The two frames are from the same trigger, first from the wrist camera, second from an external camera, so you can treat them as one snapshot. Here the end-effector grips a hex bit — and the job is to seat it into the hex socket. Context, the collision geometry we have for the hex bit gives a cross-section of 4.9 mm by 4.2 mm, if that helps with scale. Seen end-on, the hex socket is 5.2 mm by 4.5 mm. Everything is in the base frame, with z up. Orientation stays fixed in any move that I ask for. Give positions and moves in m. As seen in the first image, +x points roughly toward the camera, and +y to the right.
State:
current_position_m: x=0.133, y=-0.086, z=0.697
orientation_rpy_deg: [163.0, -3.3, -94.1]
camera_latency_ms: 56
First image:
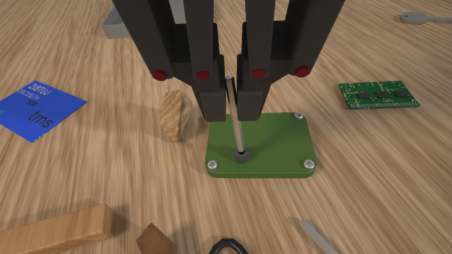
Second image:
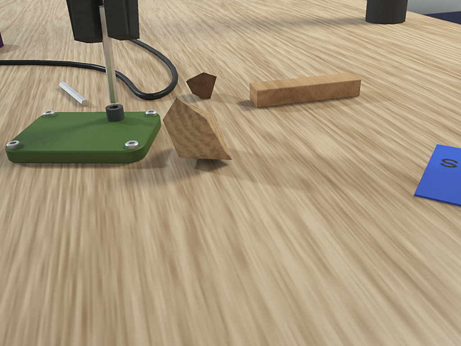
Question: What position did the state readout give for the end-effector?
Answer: x=0.133, y=-0.086, z=0.697
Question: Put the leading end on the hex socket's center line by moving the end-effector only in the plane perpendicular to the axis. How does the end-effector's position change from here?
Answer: x=-0.001, y=0.000, z=0.000
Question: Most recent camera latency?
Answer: 56 ms
